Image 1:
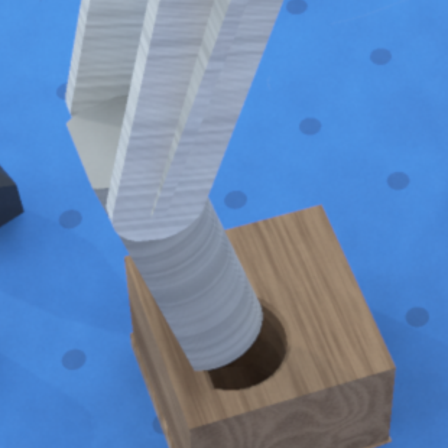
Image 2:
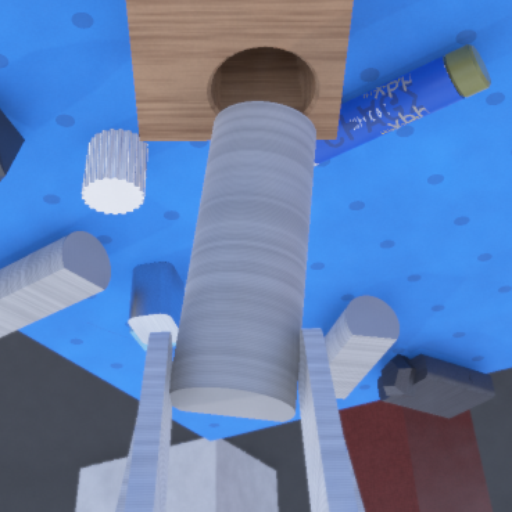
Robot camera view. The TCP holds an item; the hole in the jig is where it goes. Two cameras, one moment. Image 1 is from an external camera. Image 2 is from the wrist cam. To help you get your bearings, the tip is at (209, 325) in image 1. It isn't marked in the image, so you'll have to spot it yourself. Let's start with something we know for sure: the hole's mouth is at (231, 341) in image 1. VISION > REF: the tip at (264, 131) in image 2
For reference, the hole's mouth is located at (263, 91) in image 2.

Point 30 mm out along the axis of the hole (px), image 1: (228, 268)
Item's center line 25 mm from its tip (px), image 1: (175, 261)
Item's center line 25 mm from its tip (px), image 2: (253, 221)
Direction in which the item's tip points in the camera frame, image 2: [0.10, -0.80, 0.59]
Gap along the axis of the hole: 9 mm
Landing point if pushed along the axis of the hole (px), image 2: (263, 107)
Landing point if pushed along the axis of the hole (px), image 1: (210, 347)
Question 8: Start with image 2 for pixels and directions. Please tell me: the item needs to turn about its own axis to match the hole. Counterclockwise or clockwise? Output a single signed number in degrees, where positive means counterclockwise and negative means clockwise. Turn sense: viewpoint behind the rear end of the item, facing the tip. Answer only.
-1
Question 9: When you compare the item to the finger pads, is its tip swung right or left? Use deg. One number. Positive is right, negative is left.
8
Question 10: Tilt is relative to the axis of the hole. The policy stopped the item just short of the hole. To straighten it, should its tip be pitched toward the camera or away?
Its tip should be pitched away from the camera.
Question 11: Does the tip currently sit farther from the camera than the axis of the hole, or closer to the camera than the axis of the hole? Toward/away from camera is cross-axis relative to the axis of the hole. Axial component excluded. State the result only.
Farther
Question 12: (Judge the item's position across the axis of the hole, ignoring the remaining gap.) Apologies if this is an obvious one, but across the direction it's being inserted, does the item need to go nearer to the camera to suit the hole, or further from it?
nearer
